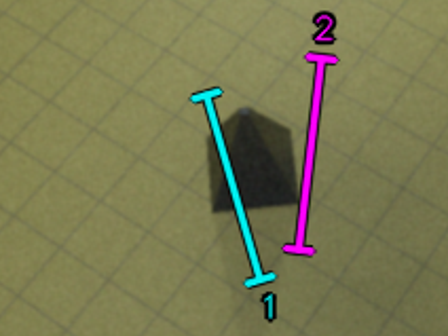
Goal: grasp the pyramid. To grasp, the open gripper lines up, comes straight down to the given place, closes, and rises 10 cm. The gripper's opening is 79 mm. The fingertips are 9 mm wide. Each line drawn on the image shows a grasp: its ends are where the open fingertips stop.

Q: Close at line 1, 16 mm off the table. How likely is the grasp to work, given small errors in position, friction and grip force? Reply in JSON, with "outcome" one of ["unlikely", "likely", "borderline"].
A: {"outcome": "likely"}
